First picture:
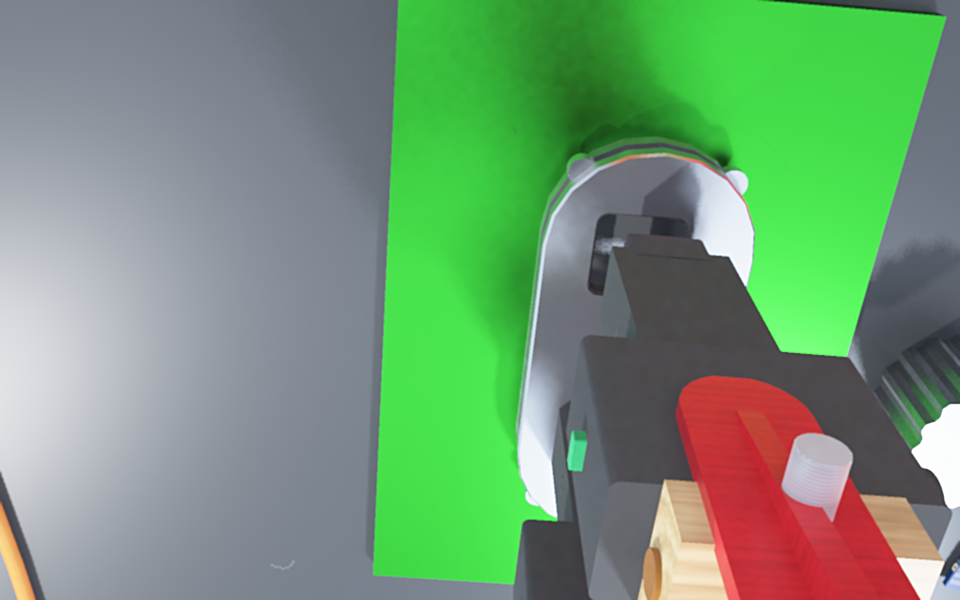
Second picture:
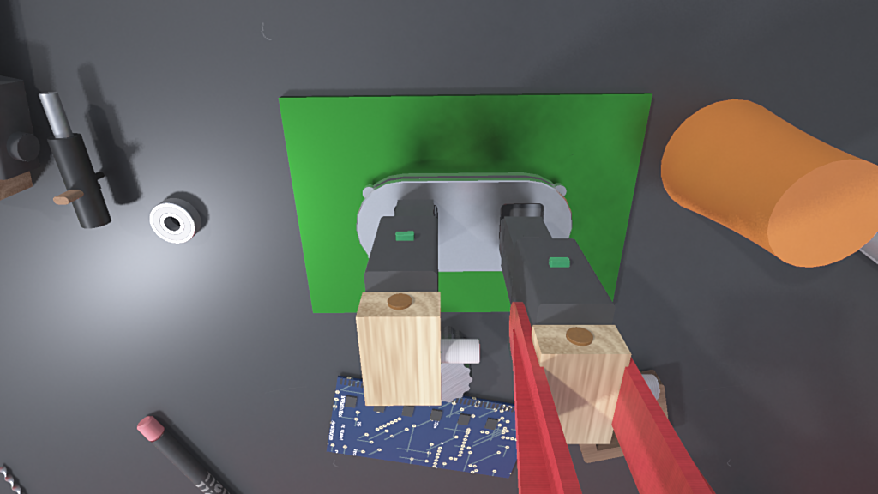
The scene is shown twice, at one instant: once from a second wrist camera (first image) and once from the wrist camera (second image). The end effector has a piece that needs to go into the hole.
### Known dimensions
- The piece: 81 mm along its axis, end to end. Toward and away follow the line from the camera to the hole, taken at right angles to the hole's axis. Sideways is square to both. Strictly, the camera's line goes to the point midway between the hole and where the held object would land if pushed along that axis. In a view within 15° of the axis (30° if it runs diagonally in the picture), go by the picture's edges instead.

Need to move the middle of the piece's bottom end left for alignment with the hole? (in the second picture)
No
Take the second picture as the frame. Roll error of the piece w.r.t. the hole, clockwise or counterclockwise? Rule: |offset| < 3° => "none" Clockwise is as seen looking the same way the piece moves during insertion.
none
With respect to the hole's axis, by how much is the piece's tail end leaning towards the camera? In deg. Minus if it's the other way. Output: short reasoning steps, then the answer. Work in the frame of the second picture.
If it were straight, the piece would be seen about 27° from end-on
It's seen about 27° from end-on
Its tail end leans 27 - 27 = 0°
Final answer: 0
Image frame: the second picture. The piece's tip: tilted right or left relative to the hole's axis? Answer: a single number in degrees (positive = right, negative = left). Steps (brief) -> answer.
Tip at (518, 234)
50 mm back along its center line: (546, 314)
If it were straight, that would be at (545, 314)
The difference has a component of 0.8 px right
At about 3.77 px/mm, that's 0.8 / 3.77 = 0.2 mm
Its tail end leans asin(0.2 / 50) = 0° that way
Final answer: 0
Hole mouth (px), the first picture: (637, 257)
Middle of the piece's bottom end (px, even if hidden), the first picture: (657, 270)
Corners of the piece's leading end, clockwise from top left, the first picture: (627, 233), (701, 239), (687, 306), (615, 300)
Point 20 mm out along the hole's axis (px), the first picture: (655, 311)
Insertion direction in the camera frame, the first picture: [0.00, -0.46, 0.89]
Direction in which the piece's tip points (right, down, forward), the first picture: [0.00, -0.45, 0.89]
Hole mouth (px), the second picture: (521, 223)
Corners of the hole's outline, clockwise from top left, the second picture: (502, 204), (543, 204), (539, 241), (499, 241)
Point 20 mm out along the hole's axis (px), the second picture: (530, 248)
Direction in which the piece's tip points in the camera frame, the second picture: [0.00, -0.45, 0.89]
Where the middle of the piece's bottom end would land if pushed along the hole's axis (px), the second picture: (517, 232)
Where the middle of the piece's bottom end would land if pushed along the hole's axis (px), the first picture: (655, 265)
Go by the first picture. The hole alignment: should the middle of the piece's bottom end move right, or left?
Left
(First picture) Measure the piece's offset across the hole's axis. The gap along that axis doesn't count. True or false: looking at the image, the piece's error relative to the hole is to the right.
True
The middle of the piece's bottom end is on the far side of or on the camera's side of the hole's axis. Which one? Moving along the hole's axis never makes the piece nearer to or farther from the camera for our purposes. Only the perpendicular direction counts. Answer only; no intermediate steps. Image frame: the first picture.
Far side
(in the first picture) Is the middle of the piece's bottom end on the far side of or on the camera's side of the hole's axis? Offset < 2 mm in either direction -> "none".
Far side
